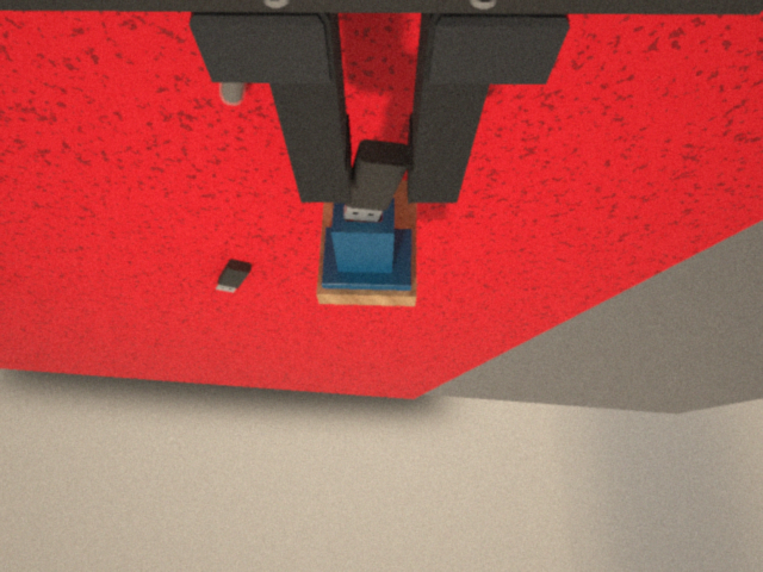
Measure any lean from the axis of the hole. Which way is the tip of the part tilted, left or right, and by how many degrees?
Left, 10 degrees
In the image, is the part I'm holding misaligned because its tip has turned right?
No
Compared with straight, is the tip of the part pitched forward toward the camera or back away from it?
The tip is pitched back away from the camera.
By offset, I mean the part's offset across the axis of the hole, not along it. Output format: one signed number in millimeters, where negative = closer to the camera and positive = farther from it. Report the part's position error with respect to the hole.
-1.7
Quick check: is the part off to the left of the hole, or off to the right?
It's off to the left.
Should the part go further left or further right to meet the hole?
right
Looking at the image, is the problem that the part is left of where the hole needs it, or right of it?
It's left of it.
